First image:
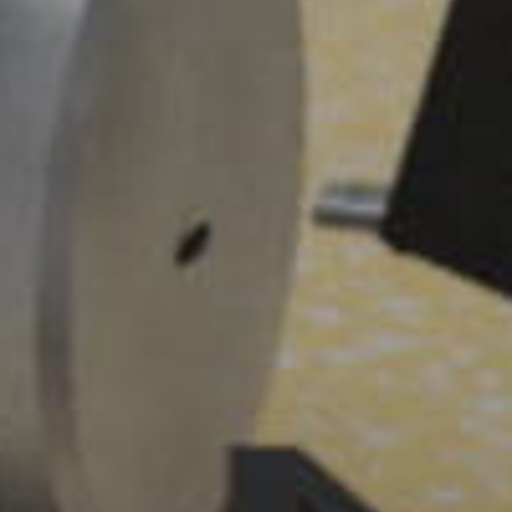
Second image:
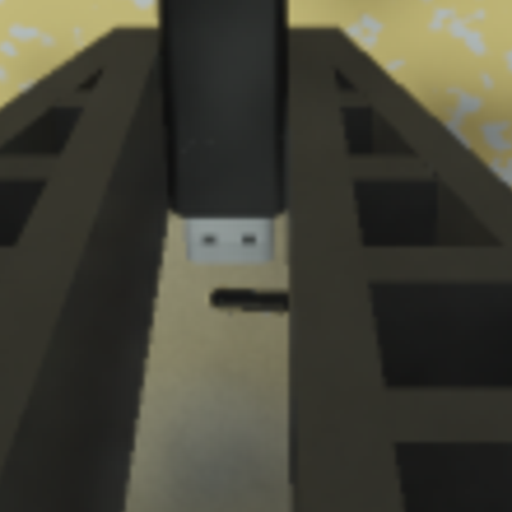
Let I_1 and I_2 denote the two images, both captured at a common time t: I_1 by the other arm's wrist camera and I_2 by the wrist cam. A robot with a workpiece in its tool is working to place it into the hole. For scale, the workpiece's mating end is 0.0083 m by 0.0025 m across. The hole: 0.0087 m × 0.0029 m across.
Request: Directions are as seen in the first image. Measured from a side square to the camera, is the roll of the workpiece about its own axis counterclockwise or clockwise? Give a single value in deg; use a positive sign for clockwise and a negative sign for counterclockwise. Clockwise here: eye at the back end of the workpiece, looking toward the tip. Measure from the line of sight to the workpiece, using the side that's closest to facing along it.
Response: -17.3

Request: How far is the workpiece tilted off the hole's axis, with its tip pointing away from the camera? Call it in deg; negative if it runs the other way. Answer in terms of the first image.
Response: -4.5

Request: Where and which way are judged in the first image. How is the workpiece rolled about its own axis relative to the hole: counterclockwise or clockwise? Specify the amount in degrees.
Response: Counterclockwise, 0.7°

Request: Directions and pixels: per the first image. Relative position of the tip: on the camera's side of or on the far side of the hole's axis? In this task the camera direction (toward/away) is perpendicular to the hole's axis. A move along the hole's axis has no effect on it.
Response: Far side

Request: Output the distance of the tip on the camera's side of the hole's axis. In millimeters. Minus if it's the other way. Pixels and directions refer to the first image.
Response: -1

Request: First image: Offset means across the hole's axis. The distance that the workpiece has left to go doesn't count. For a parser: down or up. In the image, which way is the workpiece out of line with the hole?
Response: up

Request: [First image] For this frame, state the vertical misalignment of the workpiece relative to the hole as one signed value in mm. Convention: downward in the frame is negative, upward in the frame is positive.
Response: +5 mm

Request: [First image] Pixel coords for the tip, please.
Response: (319, 203)

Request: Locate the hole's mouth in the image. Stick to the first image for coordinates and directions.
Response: (193, 242)

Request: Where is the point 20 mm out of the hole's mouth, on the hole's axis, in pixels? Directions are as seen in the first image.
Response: (416, 270)

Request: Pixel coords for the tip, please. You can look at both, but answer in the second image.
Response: (230, 254)

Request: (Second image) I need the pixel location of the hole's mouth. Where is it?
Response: (251, 300)

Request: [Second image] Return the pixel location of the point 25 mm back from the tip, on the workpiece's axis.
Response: (223, 40)

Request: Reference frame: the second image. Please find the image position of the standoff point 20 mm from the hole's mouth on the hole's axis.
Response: (266, 152)

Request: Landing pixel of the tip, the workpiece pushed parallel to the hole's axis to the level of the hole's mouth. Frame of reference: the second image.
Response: (223, 331)

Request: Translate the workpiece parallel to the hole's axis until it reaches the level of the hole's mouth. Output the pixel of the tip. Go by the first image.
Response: (204, 189)

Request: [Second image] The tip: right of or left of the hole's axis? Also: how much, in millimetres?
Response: Left, 2 mm

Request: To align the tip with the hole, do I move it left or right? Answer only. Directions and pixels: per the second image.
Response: Right
